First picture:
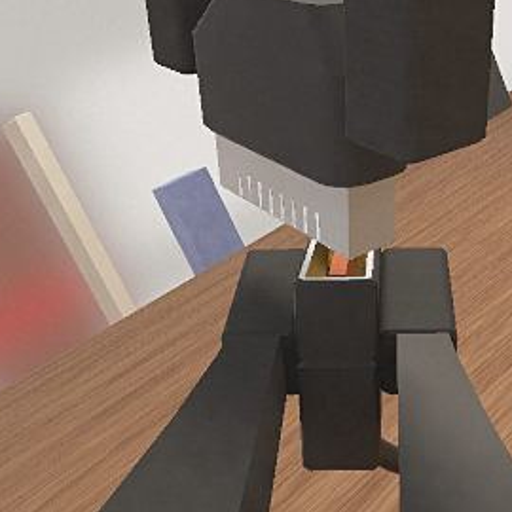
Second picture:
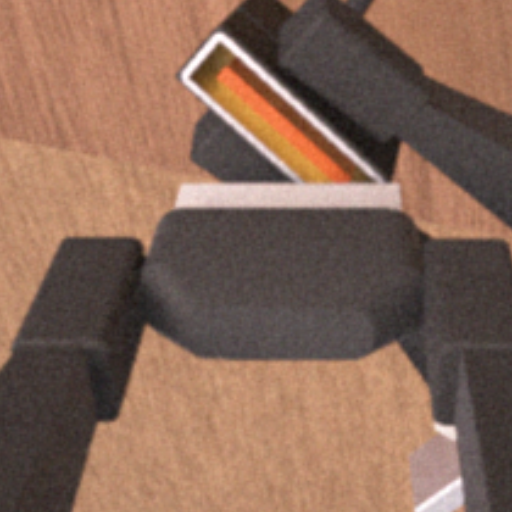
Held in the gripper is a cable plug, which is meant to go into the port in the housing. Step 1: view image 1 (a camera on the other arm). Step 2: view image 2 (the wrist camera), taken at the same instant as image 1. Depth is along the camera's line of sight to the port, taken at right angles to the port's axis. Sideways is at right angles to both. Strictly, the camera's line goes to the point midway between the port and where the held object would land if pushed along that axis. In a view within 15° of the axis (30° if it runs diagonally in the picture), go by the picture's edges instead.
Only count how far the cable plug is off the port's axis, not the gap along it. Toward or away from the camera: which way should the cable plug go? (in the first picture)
Away from the camera

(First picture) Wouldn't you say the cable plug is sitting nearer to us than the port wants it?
Yes

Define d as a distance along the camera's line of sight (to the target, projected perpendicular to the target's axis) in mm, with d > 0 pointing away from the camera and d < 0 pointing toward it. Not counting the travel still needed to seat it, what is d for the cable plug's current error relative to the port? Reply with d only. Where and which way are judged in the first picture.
-6.4

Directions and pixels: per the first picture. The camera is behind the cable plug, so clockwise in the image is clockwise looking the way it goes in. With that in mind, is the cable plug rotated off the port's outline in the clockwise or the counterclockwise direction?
It's rotated off in the counterclockwise direction.

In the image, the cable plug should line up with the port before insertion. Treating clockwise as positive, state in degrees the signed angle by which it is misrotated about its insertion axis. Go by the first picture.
-42°

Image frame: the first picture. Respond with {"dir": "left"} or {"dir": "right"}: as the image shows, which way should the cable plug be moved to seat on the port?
{"dir": "right"}

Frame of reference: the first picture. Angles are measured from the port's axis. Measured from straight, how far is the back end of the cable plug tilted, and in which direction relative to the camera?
10°, toward the camera
